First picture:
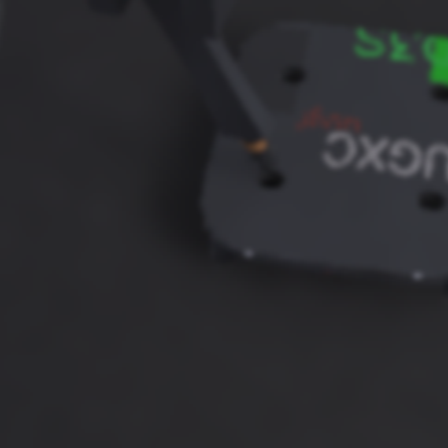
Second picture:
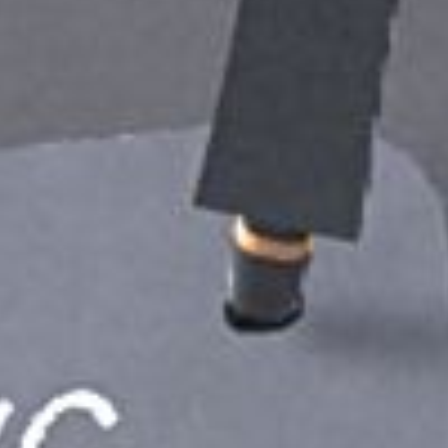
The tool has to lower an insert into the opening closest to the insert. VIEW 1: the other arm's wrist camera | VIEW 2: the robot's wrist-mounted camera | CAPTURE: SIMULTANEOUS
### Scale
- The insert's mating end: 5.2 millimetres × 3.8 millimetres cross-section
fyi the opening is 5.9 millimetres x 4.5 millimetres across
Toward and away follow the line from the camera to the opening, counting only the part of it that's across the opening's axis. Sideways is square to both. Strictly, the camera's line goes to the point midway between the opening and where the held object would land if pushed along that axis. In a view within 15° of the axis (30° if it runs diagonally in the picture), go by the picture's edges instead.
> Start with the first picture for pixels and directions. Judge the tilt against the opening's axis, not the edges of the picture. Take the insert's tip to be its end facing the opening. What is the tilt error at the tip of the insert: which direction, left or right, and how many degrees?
Right, 17°
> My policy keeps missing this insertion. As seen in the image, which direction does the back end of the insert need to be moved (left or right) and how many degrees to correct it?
Right, 17 degrees
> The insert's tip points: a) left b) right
b
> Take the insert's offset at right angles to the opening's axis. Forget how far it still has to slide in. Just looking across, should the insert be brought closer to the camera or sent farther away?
closer
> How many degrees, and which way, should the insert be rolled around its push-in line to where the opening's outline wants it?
12° counterclockwise.
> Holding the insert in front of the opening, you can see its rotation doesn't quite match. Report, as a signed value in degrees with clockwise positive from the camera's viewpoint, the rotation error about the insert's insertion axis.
+12 degrees
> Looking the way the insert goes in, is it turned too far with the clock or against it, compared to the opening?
With it
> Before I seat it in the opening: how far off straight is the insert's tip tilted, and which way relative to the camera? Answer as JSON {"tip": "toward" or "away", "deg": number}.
{"tip": "toward", "deg": 4}
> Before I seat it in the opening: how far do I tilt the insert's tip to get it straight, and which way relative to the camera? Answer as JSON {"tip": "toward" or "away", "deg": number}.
{"tip": "away", "deg": 4}
